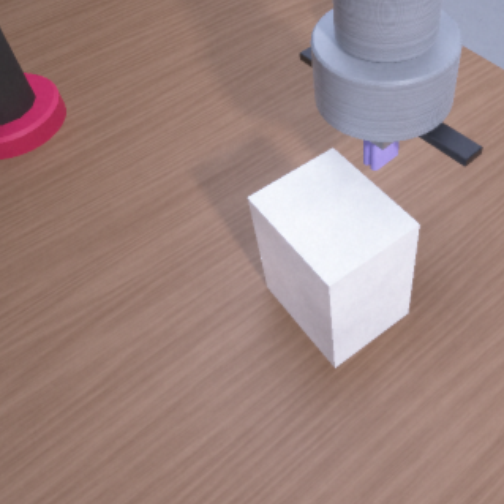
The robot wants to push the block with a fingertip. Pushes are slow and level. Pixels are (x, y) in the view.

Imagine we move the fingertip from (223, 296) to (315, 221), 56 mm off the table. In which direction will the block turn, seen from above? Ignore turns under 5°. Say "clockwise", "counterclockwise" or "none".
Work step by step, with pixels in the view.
In the view, it goes mostly right.
The center of mass is at (334, 259). Projected to the push's height, it's at (333, 250).
The push's line passes above the center of mass.
Pushing right, above the center of mass, turns it clockwise.
Answer: clockwise
